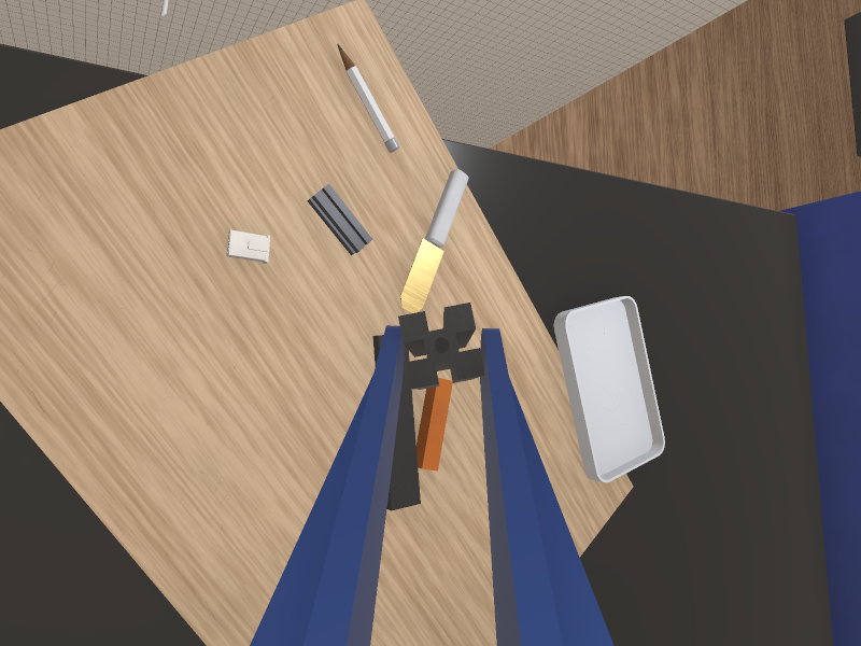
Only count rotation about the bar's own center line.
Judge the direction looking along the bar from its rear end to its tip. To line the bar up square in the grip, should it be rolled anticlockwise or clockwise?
clockwise

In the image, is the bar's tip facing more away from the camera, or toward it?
away
